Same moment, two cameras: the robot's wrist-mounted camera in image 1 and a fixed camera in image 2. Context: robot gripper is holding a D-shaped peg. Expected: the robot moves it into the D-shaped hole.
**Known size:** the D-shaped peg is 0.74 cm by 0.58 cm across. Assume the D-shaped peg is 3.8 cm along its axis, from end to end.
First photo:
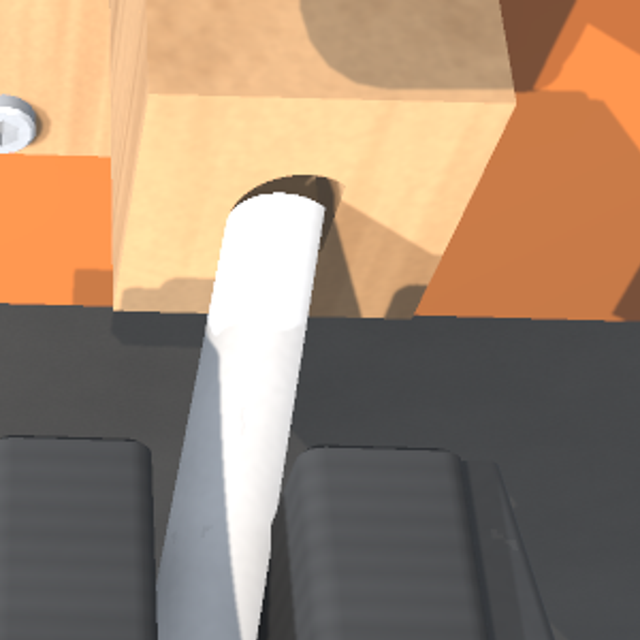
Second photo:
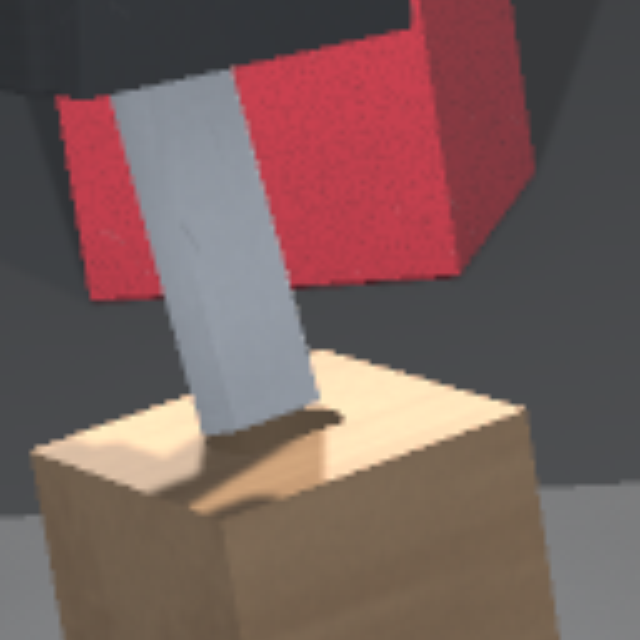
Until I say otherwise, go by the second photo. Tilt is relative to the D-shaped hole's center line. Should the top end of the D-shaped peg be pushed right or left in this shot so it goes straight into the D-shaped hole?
Right.
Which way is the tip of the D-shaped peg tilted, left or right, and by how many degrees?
Right, 6 degrees
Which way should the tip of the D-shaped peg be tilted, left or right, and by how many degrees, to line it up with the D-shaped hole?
Left, 6 degrees
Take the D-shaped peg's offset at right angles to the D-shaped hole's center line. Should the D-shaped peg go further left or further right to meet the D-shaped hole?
right
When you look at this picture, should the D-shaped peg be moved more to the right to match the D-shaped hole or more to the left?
right
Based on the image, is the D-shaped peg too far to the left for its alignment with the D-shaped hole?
Yes
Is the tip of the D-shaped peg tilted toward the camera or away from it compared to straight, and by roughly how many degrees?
Toward the camera, 9°
